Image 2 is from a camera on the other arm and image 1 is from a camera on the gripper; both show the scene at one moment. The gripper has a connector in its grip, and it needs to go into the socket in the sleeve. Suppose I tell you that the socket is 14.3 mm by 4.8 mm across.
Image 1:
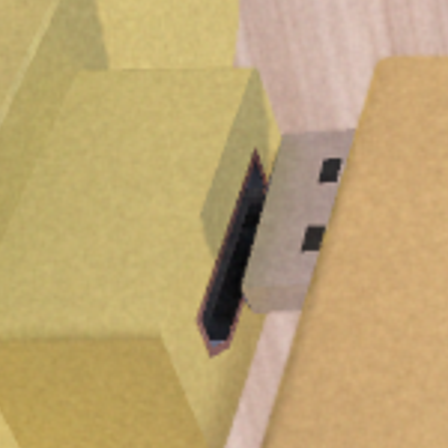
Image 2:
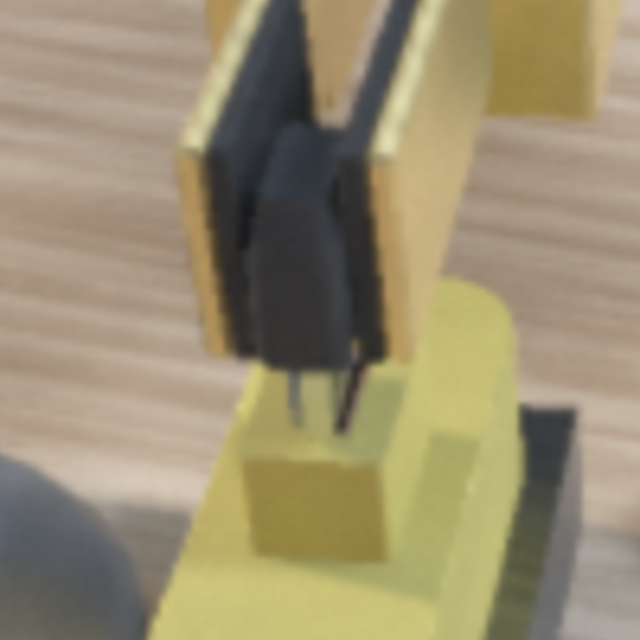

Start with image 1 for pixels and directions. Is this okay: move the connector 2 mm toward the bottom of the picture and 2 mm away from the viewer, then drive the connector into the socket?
No. That move goes the wrong way. Tilt the connector's rear end 3.1 degrees toward the bottom of the picture, pivoting on its tip. Move the connector 2 mm toward the bottom of the picture and 2 mm toward the viewer. Then slide it straight in.
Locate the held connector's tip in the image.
(268, 230)
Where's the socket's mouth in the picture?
(237, 259)
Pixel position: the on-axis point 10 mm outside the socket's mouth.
(384, 257)
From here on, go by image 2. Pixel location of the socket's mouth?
(332, 390)
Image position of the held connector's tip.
(322, 395)
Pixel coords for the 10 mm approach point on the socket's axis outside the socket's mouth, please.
(323, 305)
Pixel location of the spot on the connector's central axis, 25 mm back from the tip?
(305, 178)
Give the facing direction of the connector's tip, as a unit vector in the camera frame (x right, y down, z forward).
[-0.08, 0.72, 0.69]
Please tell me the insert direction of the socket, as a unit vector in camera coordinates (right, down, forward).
[-0.04, 0.74, 0.67]
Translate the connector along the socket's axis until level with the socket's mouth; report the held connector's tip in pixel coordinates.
(323, 406)
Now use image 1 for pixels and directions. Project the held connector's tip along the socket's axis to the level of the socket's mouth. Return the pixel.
(249, 230)
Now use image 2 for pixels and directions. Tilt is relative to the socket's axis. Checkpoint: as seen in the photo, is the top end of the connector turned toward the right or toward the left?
right
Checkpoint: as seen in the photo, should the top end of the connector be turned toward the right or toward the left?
left
